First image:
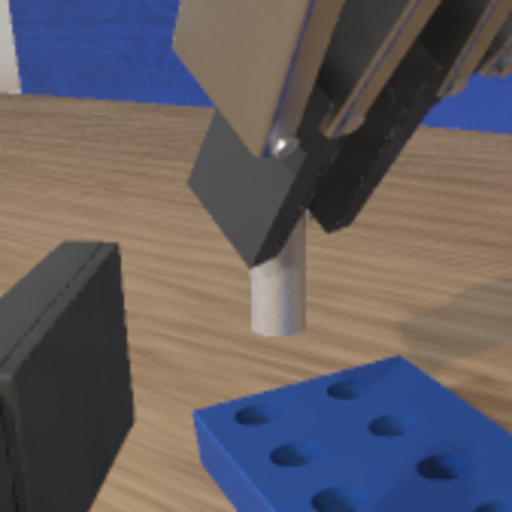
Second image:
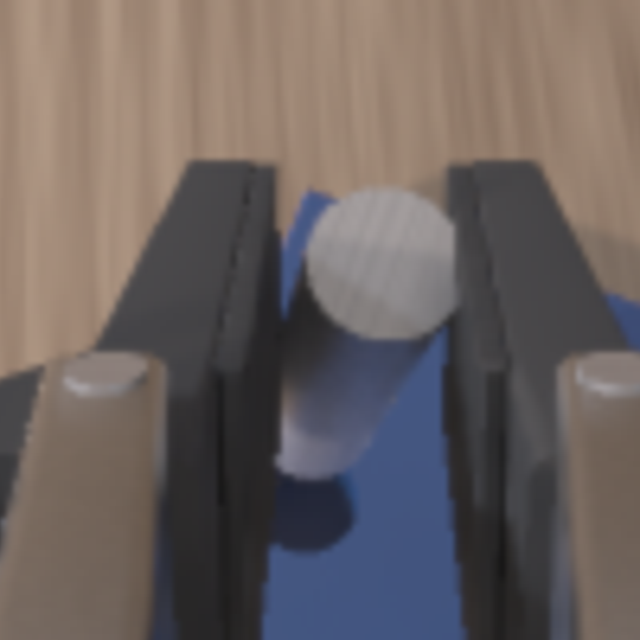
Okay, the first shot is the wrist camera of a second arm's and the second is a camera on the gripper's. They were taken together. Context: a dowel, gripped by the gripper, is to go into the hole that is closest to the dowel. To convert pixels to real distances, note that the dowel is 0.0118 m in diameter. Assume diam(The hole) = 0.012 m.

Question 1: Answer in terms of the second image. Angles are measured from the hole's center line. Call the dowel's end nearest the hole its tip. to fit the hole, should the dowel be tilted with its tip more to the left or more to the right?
right
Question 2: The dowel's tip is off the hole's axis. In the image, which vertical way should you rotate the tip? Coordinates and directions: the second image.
Down
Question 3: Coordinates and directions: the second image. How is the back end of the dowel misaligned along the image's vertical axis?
Tilted down
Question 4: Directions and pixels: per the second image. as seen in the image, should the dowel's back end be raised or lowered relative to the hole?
it should be raised.
